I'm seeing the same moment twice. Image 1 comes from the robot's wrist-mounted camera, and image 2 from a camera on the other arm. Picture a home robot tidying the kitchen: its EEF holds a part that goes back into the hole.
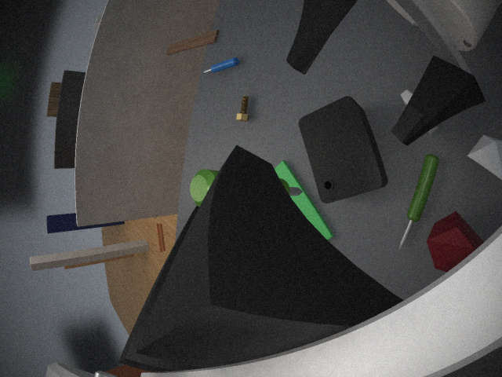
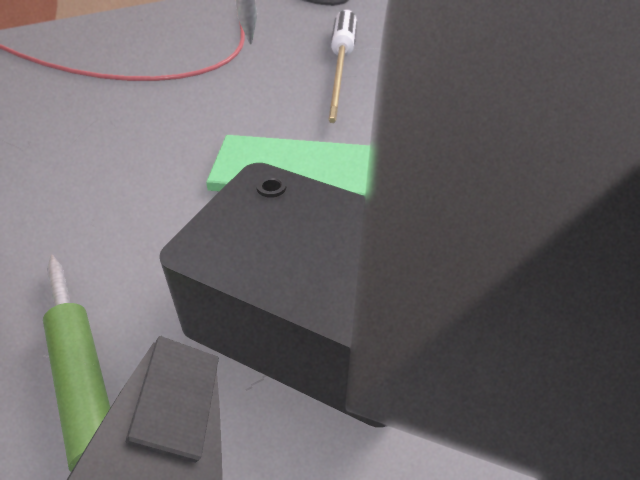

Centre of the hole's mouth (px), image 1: (327, 185)
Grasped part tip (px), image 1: (302, 191)
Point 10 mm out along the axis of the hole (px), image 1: (322, 185)
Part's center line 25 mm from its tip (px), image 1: (282, 191)
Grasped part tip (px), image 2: (250, 43)
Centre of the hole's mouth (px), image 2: (271, 184)
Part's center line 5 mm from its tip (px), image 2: (248, 24)
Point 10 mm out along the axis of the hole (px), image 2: (269, 157)
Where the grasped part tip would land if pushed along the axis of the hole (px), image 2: (262, 183)
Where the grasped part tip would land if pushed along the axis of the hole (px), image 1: (329, 188)
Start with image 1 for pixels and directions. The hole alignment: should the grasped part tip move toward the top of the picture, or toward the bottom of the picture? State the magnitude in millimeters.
2.2 mm up
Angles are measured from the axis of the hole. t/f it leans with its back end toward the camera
true
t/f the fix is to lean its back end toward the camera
false
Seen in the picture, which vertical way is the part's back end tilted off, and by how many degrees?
Up, 4°
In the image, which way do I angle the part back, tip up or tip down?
Tip up
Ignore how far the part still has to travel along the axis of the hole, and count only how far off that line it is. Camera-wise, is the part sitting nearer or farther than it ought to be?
nearer
